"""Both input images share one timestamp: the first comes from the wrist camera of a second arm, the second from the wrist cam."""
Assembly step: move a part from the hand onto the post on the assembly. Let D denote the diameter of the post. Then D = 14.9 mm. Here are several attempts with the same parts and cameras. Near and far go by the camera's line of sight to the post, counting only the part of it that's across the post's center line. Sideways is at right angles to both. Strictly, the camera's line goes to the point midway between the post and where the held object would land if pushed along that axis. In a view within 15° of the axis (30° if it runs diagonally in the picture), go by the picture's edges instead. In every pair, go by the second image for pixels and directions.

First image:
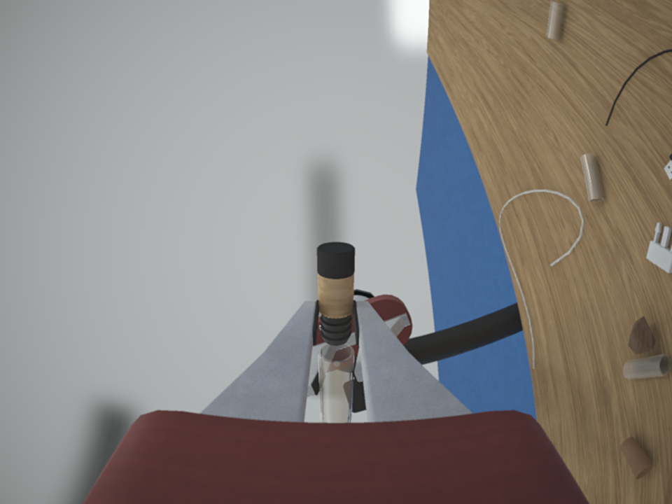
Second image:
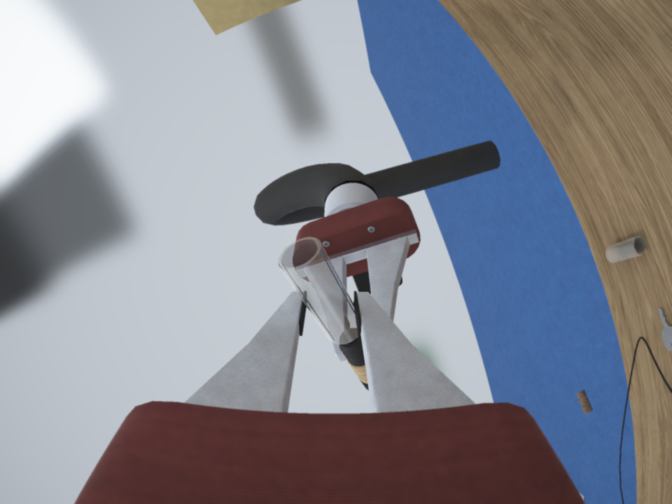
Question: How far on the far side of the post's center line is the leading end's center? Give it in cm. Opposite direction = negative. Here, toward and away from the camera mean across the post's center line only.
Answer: 0.0

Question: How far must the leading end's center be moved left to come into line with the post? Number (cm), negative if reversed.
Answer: 0.0

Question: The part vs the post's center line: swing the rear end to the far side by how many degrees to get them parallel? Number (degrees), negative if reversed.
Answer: 0

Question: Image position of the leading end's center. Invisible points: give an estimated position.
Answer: (345, 328)

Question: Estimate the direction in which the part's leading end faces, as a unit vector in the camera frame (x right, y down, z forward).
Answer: [0.37, 0.72, 0.59]

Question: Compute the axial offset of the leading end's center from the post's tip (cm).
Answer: 0.8 cm

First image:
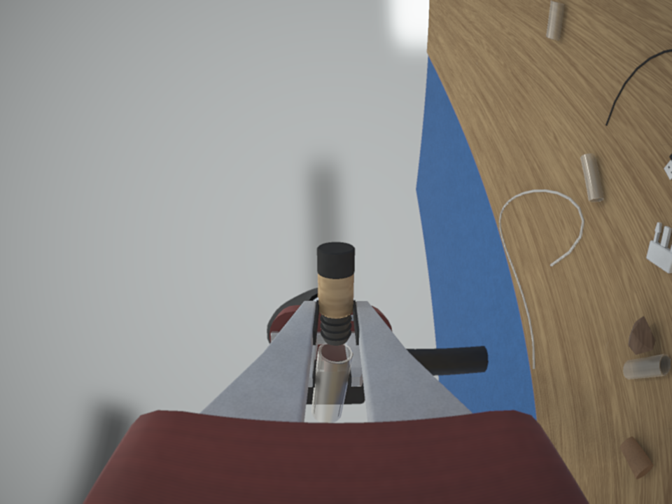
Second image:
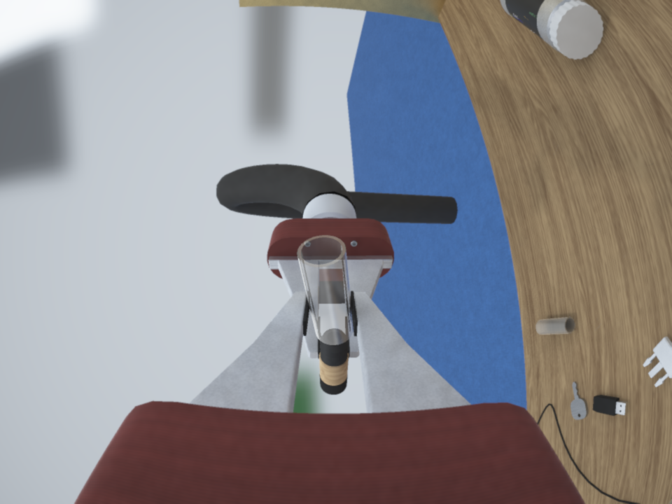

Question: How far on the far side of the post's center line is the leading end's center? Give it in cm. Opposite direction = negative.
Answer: -0.5

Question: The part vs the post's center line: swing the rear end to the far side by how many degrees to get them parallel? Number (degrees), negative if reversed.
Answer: 4

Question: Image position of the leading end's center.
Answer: (334, 329)

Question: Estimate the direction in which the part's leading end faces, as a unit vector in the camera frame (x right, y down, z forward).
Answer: [0.09, 0.76, 0.65]

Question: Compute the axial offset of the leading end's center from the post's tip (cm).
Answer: 1.1 cm

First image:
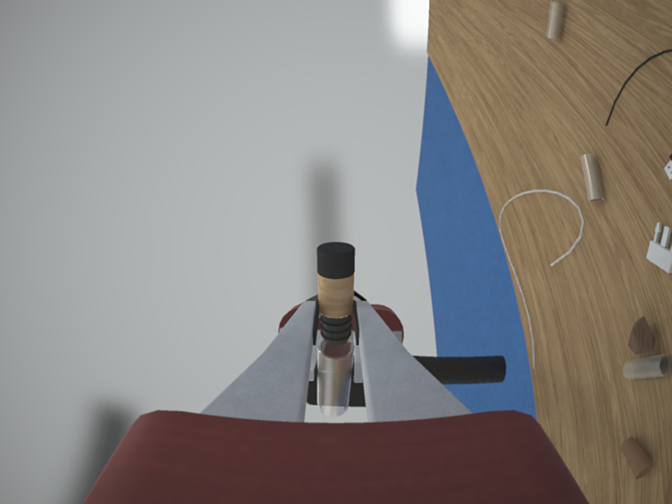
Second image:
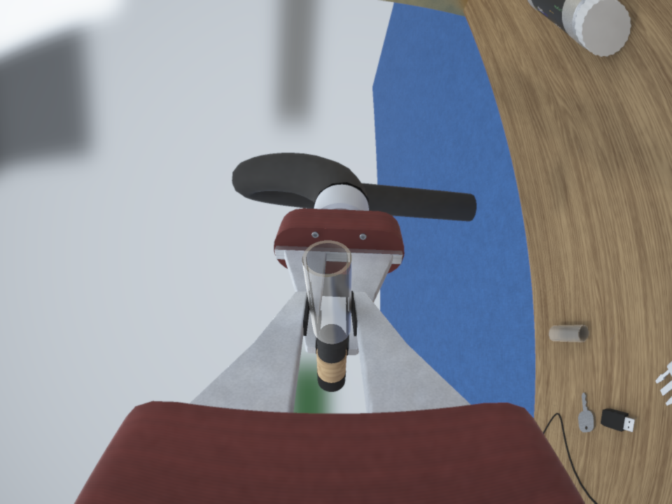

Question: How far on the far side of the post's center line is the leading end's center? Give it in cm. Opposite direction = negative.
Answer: 0.0

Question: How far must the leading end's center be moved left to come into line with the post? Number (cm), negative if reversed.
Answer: 0.0

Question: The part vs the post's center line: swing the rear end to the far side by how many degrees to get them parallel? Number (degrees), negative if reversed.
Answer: 9

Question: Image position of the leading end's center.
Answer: (332, 327)

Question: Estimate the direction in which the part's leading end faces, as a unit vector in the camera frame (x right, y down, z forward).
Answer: [0.03, 0.69, 0.72]

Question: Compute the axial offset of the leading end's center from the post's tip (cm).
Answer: 0.4 cm

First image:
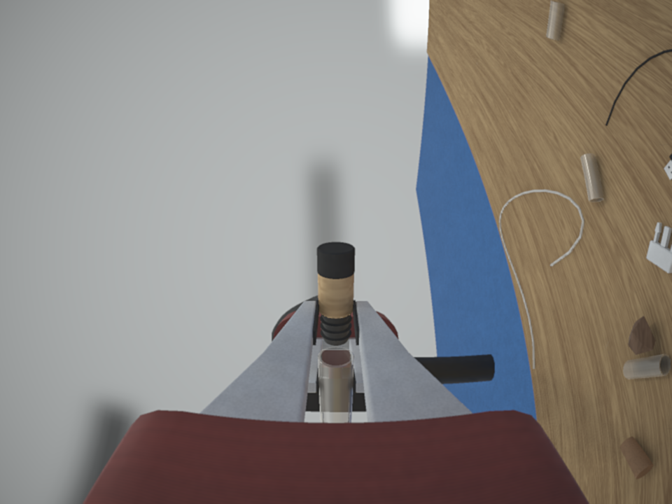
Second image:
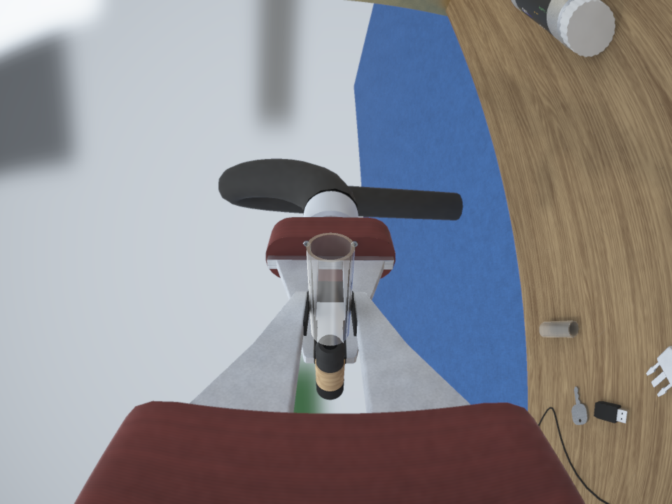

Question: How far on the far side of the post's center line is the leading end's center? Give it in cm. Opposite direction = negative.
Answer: 0.0

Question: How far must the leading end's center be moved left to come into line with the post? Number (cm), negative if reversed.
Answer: 0.0

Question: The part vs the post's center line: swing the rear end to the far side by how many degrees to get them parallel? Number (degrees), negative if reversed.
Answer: 0

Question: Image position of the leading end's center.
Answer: (330, 330)

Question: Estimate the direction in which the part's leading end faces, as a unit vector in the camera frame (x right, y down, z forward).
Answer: [-0.02, 0.79, 0.61]

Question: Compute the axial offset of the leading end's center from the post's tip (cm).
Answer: 1.0 cm

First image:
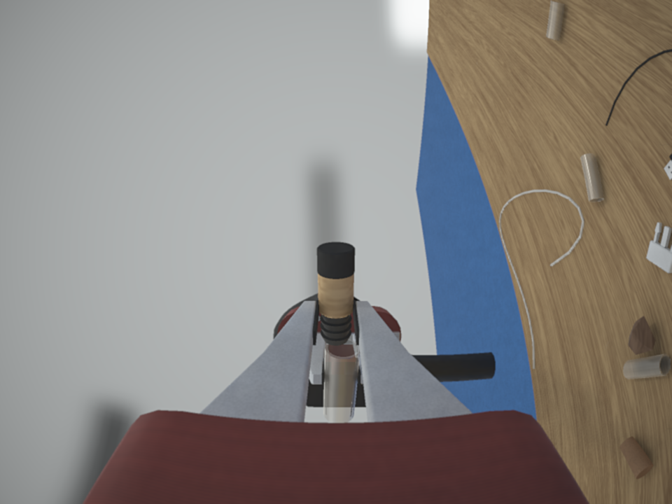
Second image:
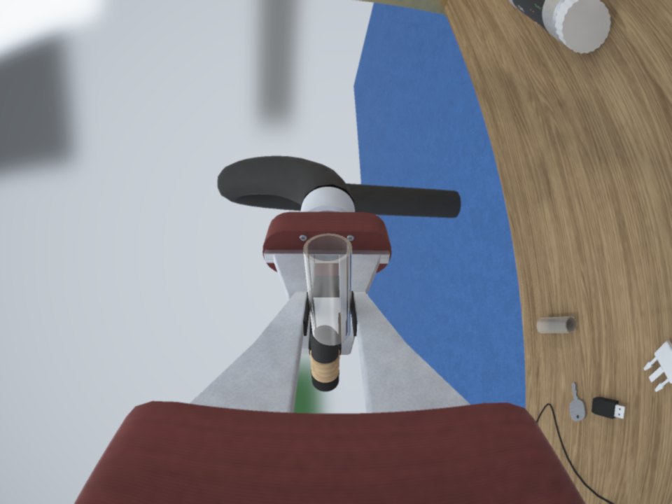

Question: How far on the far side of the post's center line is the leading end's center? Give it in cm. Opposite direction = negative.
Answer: -0.4

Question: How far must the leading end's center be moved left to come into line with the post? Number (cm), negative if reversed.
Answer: 0.3

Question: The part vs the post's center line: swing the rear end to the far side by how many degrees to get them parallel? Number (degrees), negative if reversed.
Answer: 1

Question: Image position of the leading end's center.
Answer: (331, 330)

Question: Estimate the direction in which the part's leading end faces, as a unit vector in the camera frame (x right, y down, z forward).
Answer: [0.02, 0.78, 0.62]

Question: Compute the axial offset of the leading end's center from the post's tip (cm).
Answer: 0.8 cm

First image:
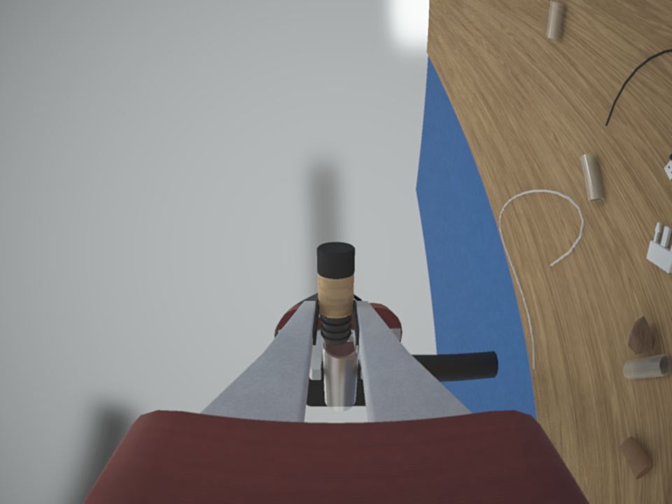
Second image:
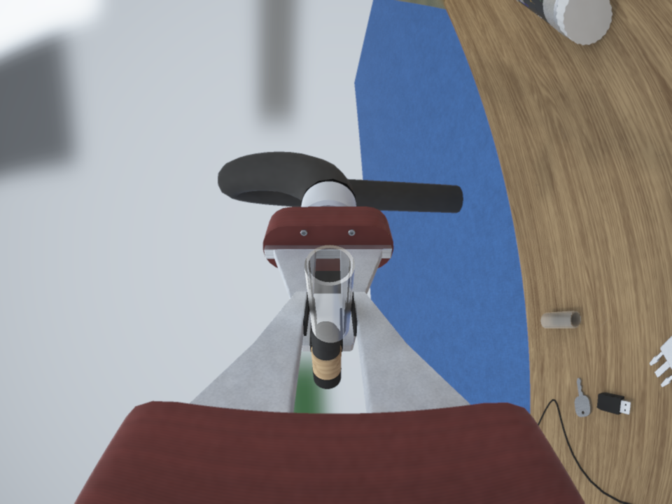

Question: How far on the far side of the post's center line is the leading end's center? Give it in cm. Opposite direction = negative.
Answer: 0.0

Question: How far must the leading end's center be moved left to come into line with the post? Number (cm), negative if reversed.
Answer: 0.2

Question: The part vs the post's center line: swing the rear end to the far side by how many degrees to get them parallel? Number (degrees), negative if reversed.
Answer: 13

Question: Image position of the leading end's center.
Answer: (330, 325)

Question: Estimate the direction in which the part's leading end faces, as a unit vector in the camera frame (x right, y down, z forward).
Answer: [-0.01, 0.63, 0.78]

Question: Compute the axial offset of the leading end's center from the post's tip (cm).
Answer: 0.3 cm
